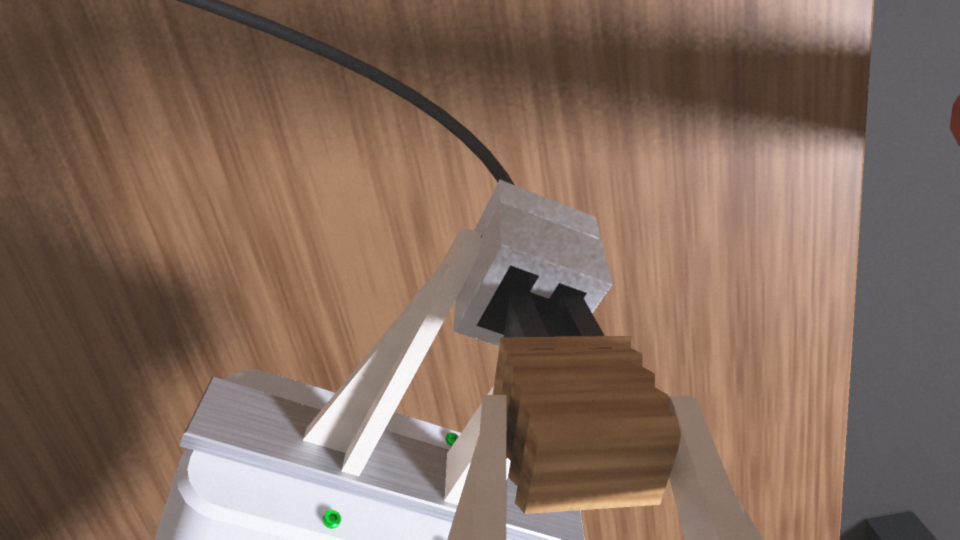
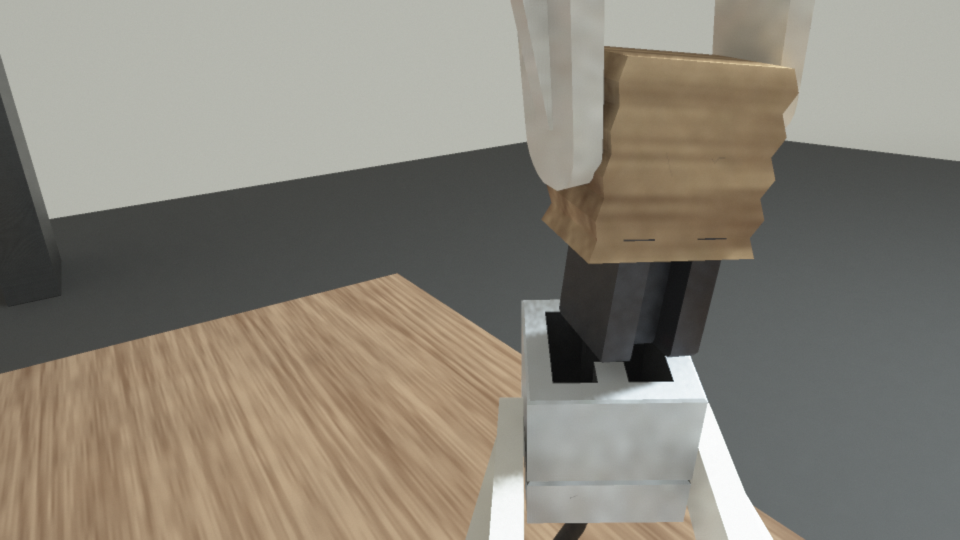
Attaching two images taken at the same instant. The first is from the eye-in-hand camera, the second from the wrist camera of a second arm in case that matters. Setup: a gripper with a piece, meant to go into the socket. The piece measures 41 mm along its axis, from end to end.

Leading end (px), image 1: (540, 326)
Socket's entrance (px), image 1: (530, 309)
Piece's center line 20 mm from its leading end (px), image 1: (565, 386)
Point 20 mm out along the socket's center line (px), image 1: (535, 376)
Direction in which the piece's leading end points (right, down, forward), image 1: [-0.17, -0.49, 0.86]
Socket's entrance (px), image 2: (604, 344)
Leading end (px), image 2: (624, 333)
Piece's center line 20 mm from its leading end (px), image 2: (648, 211)
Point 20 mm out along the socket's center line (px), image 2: (613, 235)
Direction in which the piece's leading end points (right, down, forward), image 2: [-0.09, 0.92, 0.38]
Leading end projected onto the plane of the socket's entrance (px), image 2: (622, 348)
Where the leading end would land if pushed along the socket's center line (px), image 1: (539, 317)
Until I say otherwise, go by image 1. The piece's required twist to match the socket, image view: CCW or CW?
CW
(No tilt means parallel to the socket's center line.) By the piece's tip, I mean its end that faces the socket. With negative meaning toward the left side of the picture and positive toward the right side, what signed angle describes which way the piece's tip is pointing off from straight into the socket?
-11°
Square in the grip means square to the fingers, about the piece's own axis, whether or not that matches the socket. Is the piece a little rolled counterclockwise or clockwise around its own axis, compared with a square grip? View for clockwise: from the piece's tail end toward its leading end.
Clockwise
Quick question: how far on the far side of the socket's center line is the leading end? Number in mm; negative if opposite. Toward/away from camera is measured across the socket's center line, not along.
+2.4
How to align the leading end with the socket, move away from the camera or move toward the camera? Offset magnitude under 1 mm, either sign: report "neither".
Toward
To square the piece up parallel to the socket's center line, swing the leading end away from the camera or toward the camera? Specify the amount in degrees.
Toward, 5°
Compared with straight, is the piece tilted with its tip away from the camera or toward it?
It's tilted with its tip away from the camera.
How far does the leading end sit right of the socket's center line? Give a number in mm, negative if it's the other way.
+1.7
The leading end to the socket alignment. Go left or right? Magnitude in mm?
Left, 1.7 mm
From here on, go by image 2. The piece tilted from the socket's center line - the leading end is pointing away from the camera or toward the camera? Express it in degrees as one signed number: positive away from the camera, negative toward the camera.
-11
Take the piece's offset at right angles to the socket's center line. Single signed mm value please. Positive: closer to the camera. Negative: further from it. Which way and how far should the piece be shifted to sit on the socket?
-0.6
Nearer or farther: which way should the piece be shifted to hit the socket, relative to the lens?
Farther
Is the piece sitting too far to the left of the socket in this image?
No
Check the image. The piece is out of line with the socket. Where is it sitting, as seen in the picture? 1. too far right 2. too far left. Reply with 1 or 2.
1
